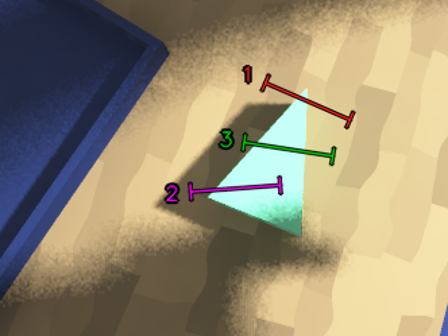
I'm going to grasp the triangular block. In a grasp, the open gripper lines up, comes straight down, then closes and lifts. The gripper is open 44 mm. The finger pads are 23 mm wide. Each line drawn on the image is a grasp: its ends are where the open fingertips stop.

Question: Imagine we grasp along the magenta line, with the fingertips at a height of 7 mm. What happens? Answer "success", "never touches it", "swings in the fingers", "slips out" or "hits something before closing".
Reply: hits something before closing
